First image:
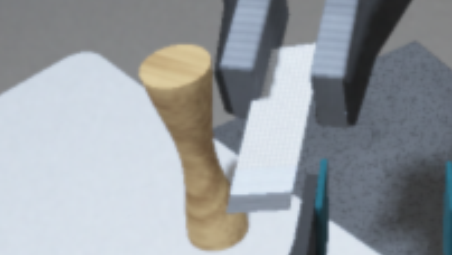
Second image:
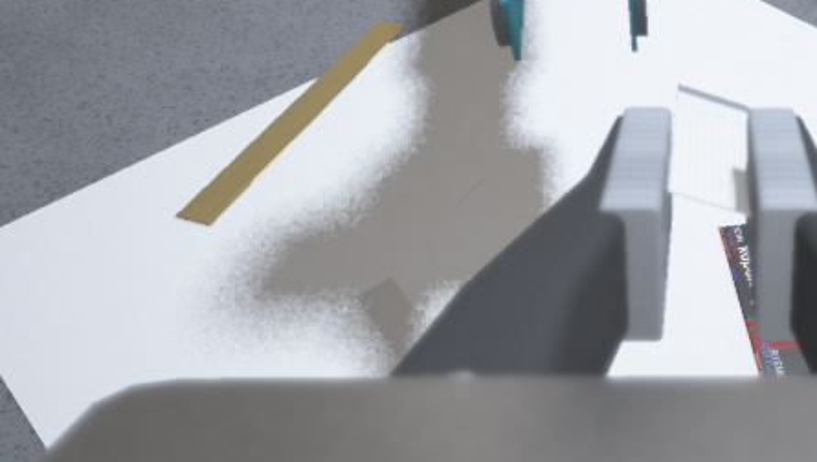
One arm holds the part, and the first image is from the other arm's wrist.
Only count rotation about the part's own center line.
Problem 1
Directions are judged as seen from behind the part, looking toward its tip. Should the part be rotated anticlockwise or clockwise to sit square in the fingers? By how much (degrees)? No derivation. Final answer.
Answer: Anticlockwise, 19 degrees
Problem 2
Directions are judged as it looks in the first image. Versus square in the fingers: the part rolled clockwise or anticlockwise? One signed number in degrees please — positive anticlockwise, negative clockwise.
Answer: +19
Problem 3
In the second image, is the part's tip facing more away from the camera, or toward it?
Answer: Away
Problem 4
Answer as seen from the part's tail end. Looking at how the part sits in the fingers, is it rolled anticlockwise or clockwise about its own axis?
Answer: Clockwise
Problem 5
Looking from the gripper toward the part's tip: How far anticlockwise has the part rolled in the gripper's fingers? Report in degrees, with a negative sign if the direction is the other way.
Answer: -19
